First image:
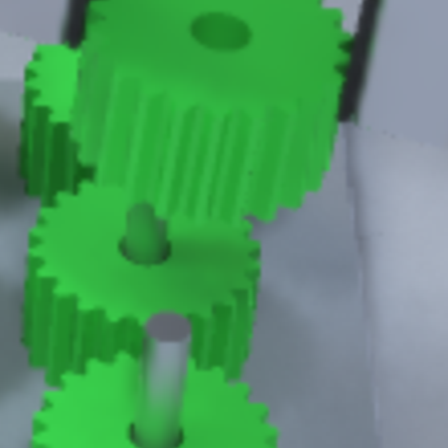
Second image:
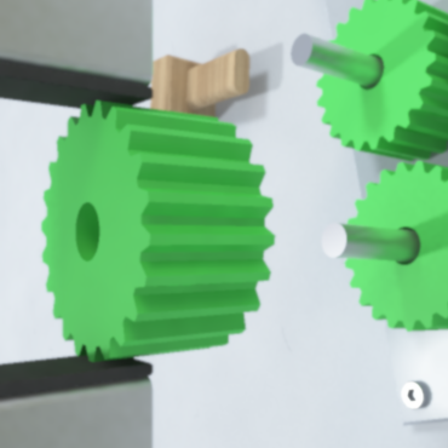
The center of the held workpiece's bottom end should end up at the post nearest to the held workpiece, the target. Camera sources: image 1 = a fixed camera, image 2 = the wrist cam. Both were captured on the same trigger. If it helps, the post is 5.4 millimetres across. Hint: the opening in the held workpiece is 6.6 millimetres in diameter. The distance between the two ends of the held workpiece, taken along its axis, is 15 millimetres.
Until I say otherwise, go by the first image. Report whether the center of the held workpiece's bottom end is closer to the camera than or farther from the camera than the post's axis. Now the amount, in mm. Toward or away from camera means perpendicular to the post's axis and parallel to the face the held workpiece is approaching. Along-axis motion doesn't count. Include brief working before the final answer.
The first image: leading end at (200, 140), post at (168, 327)
The second image: leading end at (202, 233), post at (333, 240)
Let g be the gap along the axis, d the offset away from the first image's camera, and s the offset to the right in the first image
s ≈ 1.0 mm
In the first image it looks 20.8 mm out along the axis: 0.75 g + 0.67 d = 20.8
In the second image it looks 16.5 mm out along the axis: 0.71 g - 0.68 d - 0.16 s = 16.5
Solving: g = 25.7 mm, d = 2.3 mm
Answer: 2.3 mm farther

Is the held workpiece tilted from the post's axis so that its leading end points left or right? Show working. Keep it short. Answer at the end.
Leading end at (200, 140)
10 mm back along its center line: (213, 69)
If it were straight, that would be at (208, 68)
The difference has a component of 5.1 px right
At about 9.29 px/mm, that's 5.1 / 9.29 = 0.5 mm
Its back end leans asin(0.5 / 10) = 3° that way, so its leading end points left
Answer: Left

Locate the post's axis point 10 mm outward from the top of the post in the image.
(176, 261)

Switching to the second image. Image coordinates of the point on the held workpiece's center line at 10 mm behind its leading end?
(130, 232)

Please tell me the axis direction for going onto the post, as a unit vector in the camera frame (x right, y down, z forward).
[0.78, 0.06, 0.63]

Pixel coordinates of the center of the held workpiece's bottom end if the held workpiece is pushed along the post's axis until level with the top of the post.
(345, 244)

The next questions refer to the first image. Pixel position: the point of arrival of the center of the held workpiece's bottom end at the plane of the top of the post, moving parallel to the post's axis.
(179, 314)

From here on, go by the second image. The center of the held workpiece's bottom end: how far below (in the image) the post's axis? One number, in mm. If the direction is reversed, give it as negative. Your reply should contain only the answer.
0.5
